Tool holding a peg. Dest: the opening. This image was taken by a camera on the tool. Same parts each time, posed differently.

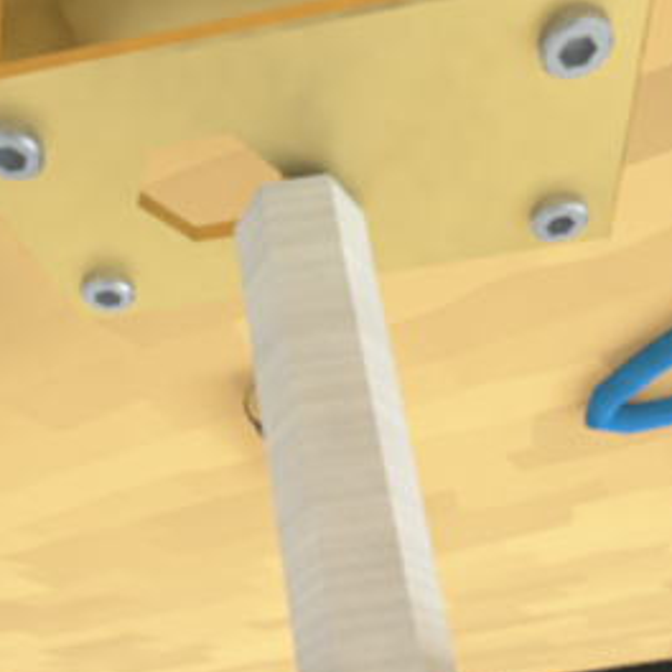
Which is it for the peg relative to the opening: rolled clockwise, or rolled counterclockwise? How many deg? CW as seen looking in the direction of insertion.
8.8° clockwise

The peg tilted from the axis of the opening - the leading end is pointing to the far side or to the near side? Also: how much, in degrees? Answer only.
1.2° to the far side

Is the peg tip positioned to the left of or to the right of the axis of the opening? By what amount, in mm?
8 mm right

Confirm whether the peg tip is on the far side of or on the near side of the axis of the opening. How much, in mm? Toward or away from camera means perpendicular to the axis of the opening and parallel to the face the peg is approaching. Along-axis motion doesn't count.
3 mm to the far side
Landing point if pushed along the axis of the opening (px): [297, 212]

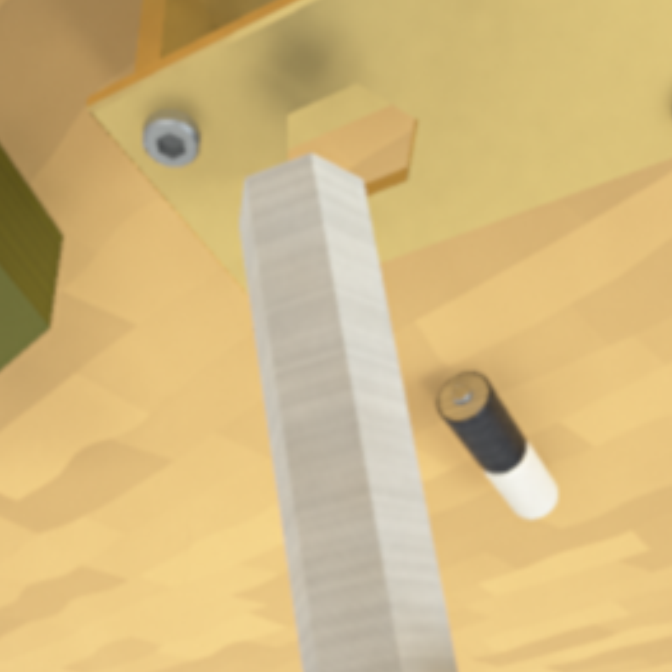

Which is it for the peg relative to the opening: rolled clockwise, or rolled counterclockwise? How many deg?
7.1° clockwise

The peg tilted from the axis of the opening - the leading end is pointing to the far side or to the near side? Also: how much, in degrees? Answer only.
7.6° to the near side

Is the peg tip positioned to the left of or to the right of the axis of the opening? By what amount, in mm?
5 mm left

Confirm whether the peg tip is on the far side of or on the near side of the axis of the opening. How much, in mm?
2 mm to the near side
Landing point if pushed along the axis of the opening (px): [299, 132]

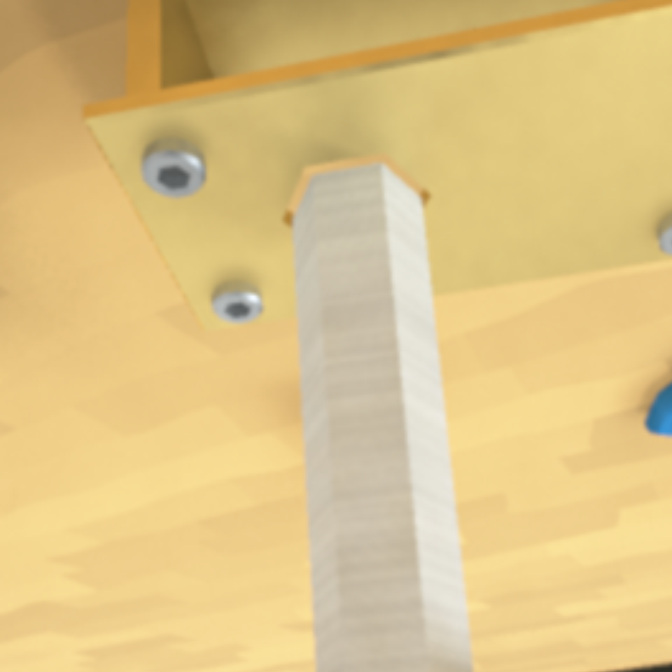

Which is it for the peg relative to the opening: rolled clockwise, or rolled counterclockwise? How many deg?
0.0°

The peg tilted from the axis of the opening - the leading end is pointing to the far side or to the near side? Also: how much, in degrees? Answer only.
0.0°

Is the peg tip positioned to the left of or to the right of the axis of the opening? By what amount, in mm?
0 mm

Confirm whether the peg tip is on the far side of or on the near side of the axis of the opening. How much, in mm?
0 mm
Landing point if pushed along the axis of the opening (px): [355, 208]

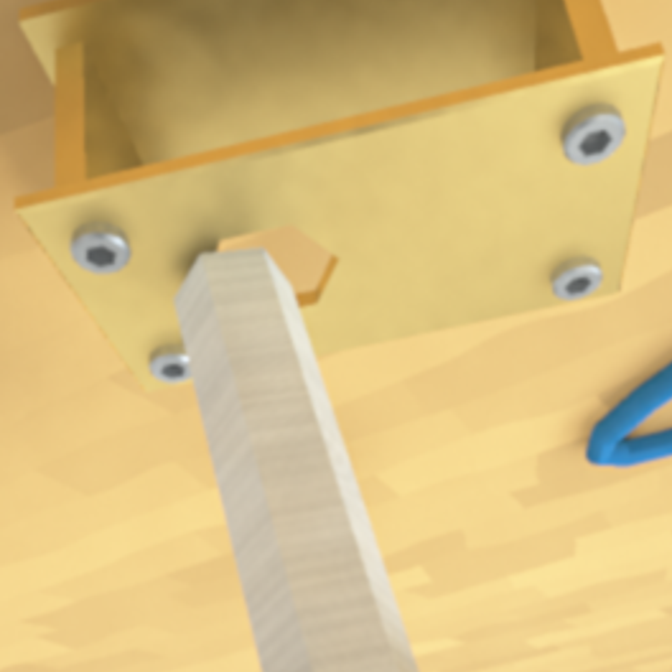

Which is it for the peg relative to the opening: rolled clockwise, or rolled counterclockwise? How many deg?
16.4° clockwise

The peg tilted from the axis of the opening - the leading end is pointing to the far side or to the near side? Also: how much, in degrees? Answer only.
7.5° to the far side

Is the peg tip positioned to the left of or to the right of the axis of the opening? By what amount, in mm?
4 mm left

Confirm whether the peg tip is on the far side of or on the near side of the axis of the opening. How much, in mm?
1 mm to the far side
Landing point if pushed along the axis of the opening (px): [232, 282]

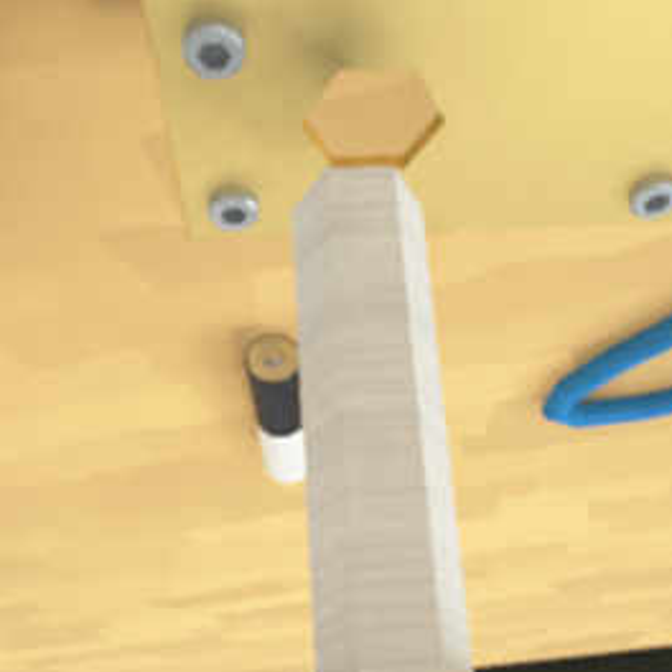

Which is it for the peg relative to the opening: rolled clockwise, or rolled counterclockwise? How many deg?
0.2° clockwise

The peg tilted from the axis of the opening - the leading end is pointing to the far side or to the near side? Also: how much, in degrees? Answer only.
0.0°

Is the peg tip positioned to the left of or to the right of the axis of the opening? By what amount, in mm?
2 mm left
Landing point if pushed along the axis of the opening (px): [349, 126]

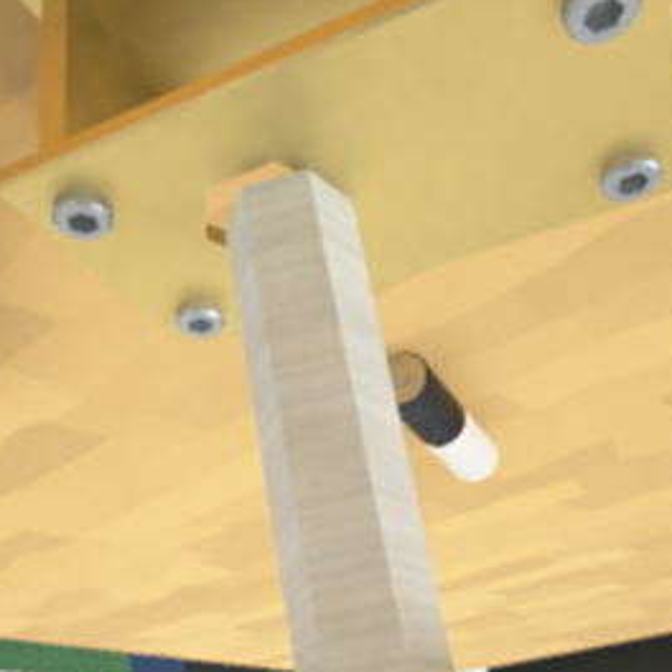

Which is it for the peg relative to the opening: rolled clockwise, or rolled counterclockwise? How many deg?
14.1° clockwise

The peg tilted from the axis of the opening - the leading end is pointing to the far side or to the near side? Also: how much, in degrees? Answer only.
2.4° to the far side

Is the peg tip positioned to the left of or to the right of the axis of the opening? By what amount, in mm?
1 mm right

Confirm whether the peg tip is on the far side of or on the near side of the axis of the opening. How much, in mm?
1 mm to the near side
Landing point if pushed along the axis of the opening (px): [287, 211]
